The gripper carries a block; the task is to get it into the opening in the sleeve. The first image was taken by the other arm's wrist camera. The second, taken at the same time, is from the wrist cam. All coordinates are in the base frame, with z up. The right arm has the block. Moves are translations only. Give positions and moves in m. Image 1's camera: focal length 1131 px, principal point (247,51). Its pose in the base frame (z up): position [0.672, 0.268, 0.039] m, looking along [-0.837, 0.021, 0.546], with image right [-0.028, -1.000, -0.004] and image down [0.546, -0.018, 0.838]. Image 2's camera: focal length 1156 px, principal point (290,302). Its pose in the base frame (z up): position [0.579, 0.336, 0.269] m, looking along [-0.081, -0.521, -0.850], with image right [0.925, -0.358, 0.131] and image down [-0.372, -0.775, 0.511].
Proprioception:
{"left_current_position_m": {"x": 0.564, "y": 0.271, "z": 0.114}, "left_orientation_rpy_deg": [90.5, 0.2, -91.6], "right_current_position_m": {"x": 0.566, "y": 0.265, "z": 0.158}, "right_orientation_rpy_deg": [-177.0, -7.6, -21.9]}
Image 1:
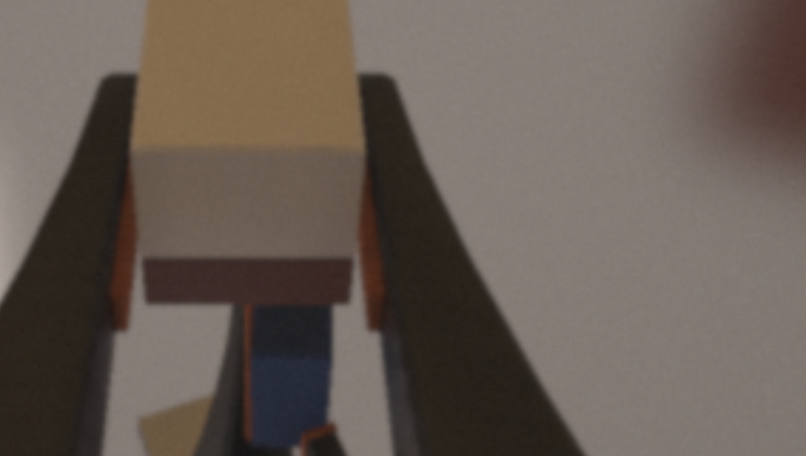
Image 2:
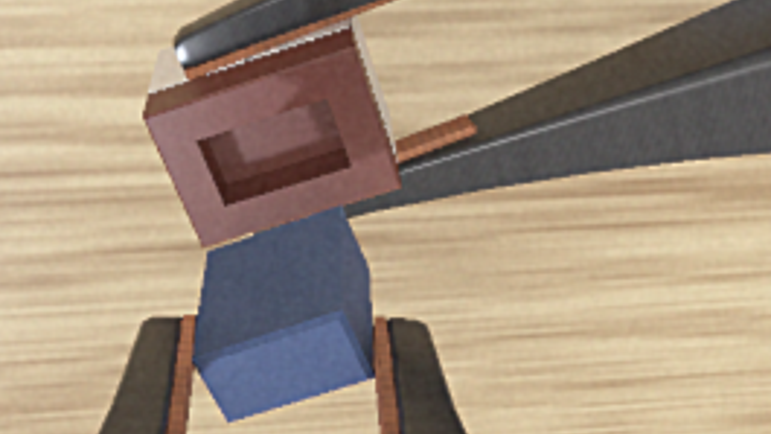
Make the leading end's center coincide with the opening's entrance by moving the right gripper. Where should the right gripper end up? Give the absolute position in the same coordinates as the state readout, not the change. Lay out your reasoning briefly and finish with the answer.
Now at {"x": 0.566, "y": 0.265, "z": 0.158}
Move by {"x": 0.003, "y": 0.006, "z": -0.017}
x: 0.566 + 0.003 = 0.569
y: 0.265 + 0.006 = 0.271
z: 0.158 - 0.017 = 0.141
Answer: {"x": 0.569, "y": 0.271, "z": 0.141}

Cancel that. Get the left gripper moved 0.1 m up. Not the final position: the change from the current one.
{"x": 0.000, "y": 0.000, "z": 0.100}
